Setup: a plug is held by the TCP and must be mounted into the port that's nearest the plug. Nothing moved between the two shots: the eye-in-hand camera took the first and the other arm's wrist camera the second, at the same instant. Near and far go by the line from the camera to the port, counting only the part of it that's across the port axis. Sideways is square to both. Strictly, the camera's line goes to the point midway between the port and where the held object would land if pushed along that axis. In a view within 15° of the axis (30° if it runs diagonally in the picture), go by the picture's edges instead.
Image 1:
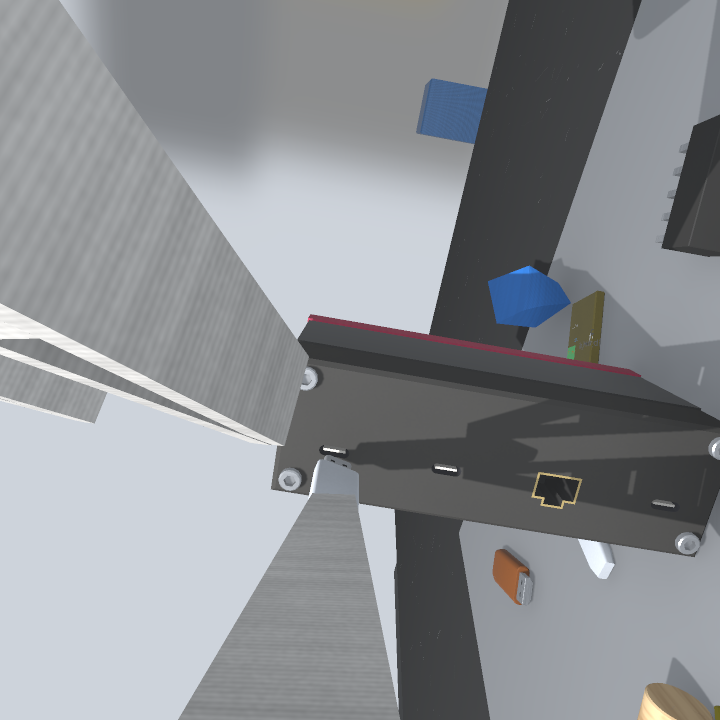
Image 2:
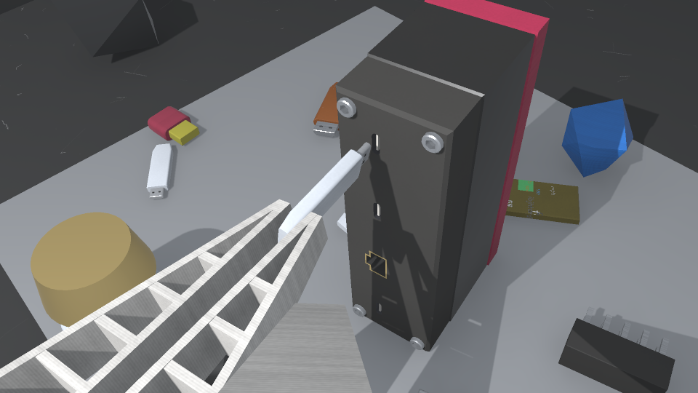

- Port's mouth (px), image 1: (334, 451)
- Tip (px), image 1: (337, 462)
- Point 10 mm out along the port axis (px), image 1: (332, 466)
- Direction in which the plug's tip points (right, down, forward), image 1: [0.00, -0.24, 0.97]
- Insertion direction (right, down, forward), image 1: [0.00, -0.24, 0.97]
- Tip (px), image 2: (366, 150)
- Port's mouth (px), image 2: (375, 144)
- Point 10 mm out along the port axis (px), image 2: (359, 162)
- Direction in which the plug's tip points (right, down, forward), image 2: [0.57, -0.62, 0.54]
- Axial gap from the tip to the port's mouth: 3 mm
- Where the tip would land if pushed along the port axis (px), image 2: (371, 145)
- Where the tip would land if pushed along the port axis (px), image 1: (338, 457)
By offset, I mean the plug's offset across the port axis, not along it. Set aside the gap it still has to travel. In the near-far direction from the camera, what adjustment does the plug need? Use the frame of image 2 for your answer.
Move it nearer the camera.
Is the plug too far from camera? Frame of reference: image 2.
Yes
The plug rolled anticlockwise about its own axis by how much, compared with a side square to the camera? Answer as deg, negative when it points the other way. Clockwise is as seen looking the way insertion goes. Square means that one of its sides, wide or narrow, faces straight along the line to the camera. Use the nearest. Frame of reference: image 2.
19
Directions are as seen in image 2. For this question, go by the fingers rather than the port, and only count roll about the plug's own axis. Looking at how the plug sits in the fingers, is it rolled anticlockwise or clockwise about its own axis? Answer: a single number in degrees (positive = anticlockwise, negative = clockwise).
-21
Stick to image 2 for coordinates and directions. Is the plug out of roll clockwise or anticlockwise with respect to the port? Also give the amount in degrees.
Clockwise, 13 degrees
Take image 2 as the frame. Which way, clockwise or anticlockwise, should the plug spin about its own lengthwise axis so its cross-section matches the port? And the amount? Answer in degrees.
Anticlockwise, 13 degrees
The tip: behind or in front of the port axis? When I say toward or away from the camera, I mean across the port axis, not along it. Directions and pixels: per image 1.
Behind
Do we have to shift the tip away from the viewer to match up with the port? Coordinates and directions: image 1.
No
